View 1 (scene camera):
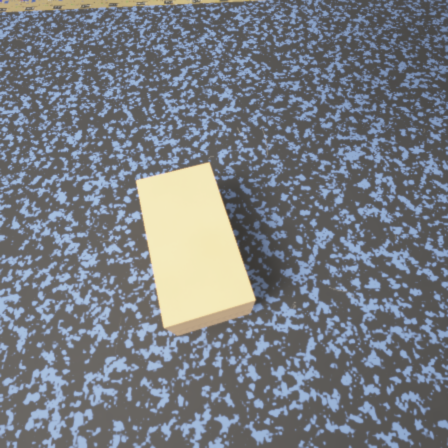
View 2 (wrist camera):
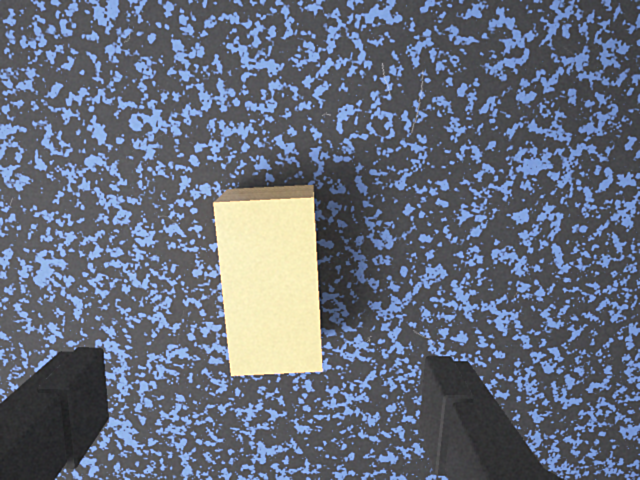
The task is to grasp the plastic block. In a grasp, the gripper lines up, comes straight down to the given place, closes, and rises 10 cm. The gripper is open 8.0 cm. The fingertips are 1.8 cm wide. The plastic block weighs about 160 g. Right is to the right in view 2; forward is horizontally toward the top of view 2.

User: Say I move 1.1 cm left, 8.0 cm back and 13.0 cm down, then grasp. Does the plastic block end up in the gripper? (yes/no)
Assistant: no

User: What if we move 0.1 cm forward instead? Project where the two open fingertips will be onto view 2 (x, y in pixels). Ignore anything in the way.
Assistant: (106, 381) and (421, 388)

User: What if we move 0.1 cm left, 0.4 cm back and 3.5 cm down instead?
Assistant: (149, 336) and (396, 342)

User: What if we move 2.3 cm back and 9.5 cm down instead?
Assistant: (196, 317) and (375, 322)

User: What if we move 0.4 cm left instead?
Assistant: (92, 384) and (407, 391)

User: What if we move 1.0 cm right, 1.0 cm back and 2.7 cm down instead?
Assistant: (176, 366) and (432, 372)

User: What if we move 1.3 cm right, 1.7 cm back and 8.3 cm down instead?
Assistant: (220, 316) and (409, 321)

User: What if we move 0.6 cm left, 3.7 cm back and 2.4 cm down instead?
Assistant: (129, 447) and (381, 452)

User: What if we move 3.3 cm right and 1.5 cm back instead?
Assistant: (238, 436) and (541, 442)
